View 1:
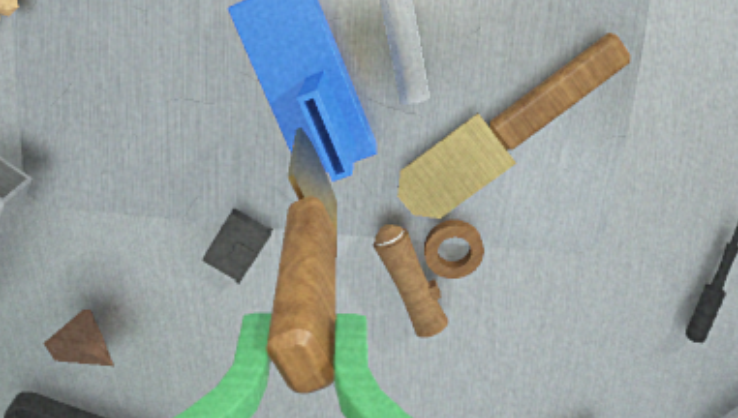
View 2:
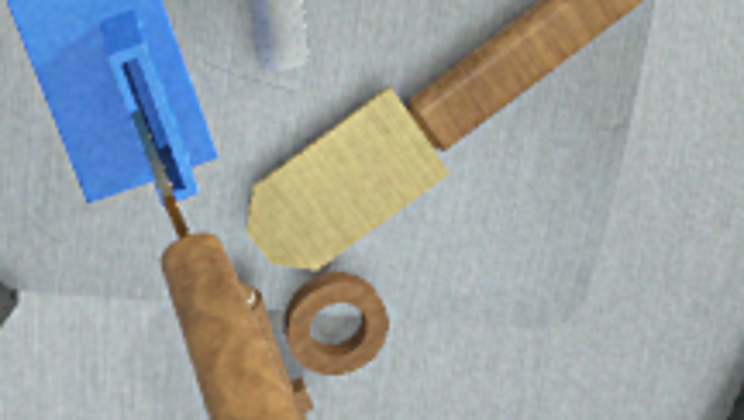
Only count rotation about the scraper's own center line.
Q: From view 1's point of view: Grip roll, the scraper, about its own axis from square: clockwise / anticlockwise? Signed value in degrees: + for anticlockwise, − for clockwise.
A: 24

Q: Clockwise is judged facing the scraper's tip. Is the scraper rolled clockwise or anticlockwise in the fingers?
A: Clockwise

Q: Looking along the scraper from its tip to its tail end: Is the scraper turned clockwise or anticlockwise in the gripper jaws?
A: Clockwise

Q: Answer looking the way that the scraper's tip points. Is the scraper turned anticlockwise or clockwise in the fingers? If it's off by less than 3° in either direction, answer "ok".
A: Anticlockwise

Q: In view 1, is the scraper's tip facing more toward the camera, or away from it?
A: Away
